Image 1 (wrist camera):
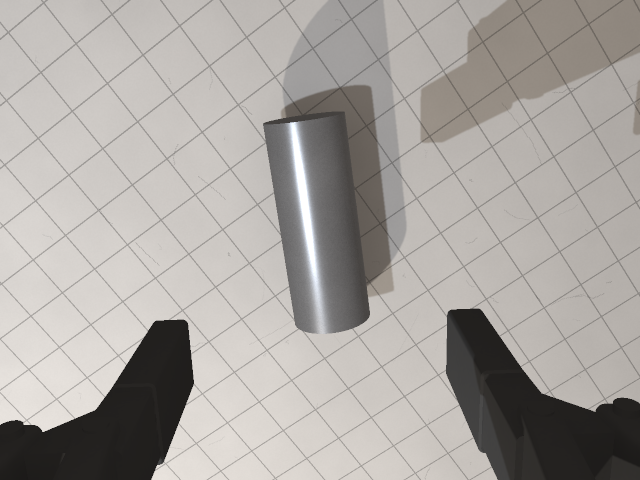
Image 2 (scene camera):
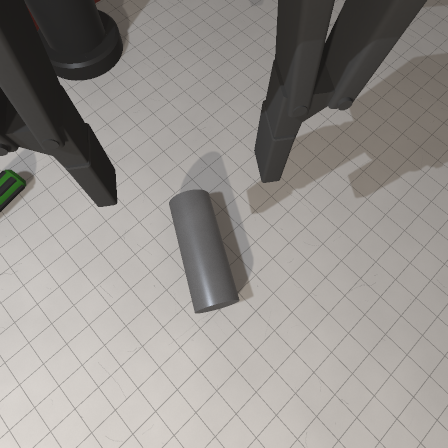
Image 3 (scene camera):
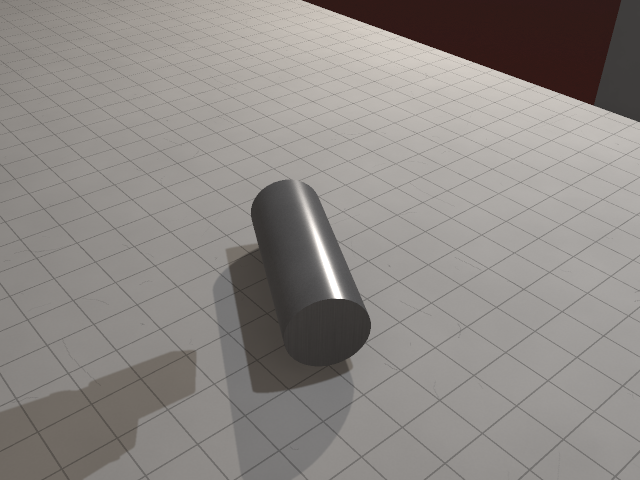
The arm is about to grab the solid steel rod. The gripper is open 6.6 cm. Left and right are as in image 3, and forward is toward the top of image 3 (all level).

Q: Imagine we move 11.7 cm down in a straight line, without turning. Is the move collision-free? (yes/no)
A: yes
